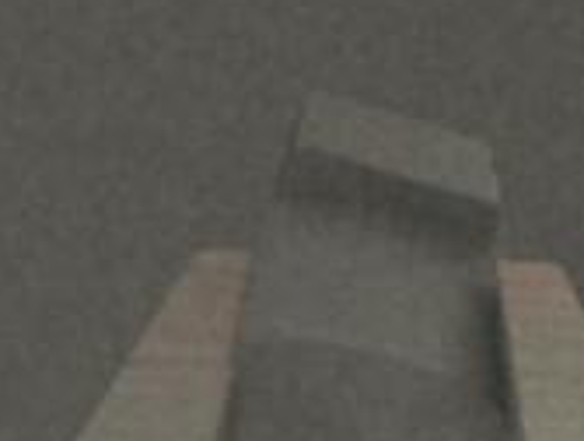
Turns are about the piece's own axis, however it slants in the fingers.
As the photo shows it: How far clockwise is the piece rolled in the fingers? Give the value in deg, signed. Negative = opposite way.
15.8
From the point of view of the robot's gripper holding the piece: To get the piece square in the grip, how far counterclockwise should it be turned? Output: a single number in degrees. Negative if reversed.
15.8
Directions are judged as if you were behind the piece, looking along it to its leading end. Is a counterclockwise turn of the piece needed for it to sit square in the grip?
yes
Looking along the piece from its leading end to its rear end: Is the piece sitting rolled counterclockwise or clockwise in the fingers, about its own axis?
counterclockwise
